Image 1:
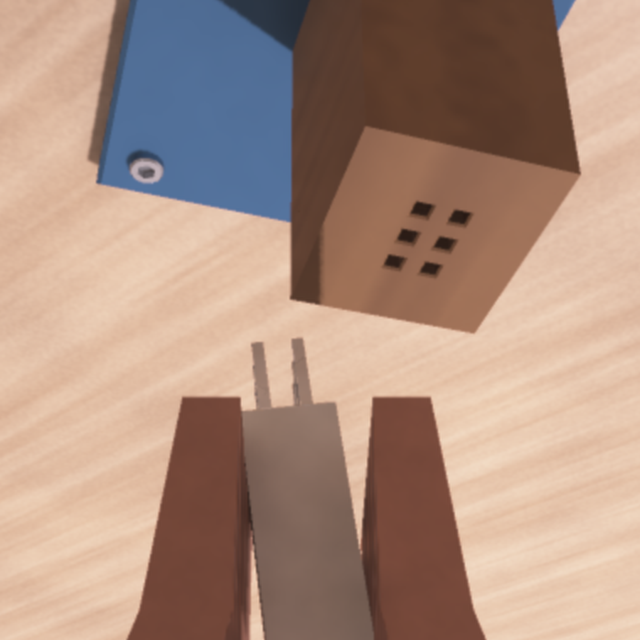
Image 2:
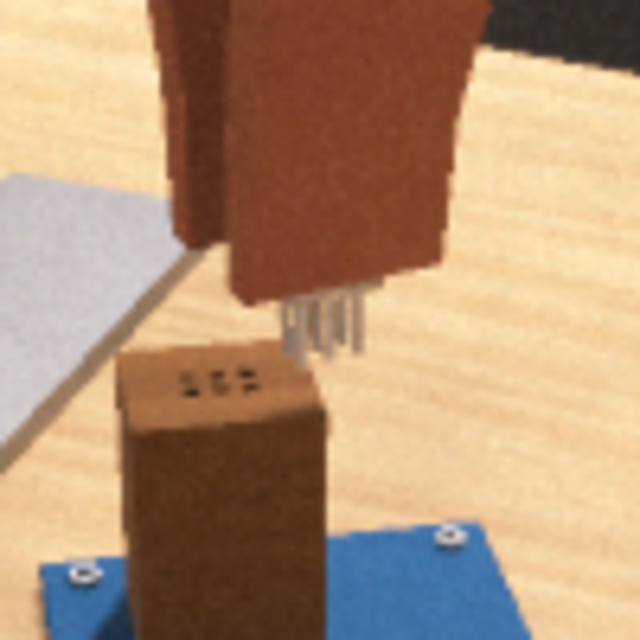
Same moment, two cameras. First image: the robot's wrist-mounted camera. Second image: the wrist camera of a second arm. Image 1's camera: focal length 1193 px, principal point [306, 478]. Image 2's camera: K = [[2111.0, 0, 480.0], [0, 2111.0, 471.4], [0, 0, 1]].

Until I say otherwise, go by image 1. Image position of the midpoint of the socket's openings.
[426, 241]
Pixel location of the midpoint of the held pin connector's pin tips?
[278, 366]
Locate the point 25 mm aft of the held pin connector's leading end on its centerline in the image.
[313, 624]
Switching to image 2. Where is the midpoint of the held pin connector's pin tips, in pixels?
[322, 354]
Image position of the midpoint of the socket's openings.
[218, 382]
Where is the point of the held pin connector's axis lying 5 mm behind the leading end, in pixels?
[321, 312]
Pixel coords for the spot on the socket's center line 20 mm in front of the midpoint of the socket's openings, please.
[215, 227]
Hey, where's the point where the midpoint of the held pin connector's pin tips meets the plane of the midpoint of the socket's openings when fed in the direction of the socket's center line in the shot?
[321, 421]
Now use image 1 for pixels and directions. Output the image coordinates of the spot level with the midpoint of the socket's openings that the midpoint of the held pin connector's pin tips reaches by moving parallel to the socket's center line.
[279, 290]
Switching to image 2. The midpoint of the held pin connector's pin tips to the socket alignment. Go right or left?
Left
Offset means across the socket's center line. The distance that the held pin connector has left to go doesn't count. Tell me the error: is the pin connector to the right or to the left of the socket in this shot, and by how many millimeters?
To the right, 11.8 millimeters
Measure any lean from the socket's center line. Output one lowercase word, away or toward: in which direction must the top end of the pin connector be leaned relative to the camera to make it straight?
toward
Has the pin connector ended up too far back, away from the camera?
No
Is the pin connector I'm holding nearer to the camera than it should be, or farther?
It's nearer than it should be.
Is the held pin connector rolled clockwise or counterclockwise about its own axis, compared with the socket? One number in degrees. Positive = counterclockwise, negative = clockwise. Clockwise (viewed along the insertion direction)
16
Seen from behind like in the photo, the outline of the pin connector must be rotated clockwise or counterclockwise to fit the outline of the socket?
clockwise
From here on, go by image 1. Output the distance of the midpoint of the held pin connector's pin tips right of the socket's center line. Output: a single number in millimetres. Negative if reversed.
-13.5
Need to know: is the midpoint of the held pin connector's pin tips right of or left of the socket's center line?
Left
